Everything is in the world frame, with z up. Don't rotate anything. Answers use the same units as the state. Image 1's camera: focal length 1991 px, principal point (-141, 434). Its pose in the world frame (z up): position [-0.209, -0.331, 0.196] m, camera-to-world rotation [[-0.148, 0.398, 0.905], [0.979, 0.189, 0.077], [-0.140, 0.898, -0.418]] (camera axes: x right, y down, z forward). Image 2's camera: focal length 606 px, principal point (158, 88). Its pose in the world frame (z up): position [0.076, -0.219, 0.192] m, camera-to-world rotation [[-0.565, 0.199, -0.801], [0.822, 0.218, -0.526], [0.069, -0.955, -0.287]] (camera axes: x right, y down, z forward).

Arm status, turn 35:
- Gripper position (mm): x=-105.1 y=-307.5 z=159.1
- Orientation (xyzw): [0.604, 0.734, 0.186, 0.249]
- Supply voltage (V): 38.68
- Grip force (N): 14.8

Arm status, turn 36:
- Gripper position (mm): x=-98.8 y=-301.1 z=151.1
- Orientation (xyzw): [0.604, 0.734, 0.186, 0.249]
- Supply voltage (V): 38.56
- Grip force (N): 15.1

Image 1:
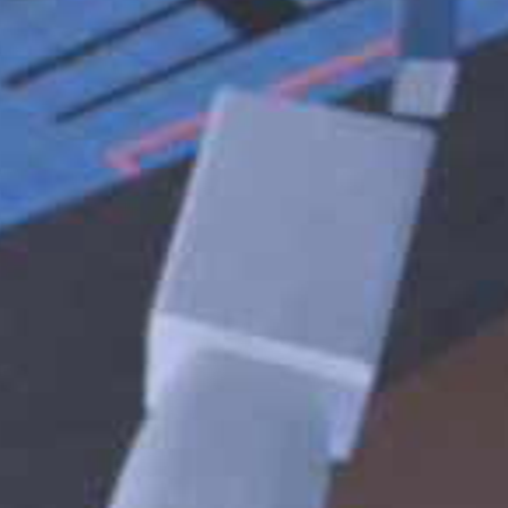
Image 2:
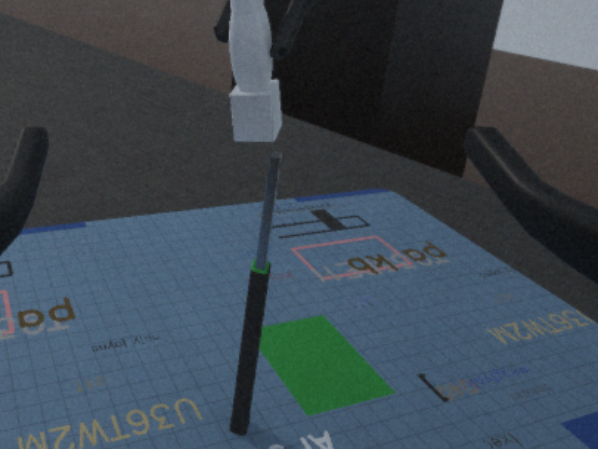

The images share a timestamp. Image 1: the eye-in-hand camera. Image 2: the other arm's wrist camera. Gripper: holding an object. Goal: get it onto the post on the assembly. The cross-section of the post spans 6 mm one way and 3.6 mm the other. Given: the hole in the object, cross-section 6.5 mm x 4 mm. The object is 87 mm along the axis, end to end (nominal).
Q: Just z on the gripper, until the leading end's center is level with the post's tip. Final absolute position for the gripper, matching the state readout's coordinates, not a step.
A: x=-98.8 y=-301.1 z=144.6
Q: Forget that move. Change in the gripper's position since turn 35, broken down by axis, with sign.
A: x=6.3 y=6.4 z=-8.0
